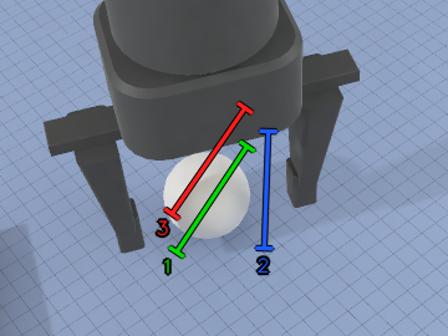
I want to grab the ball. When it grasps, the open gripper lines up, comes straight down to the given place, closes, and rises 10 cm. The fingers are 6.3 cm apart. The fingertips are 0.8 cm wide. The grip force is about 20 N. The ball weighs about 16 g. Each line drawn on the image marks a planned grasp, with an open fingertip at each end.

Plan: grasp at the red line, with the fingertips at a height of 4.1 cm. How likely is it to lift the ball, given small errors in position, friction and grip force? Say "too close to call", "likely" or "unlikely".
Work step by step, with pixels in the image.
Open fingertips: (171, 213) and (245, 108)
Way in: clear.
Between the pads: nothing. They close 0.4 cm short of it.
Answer: unlikely
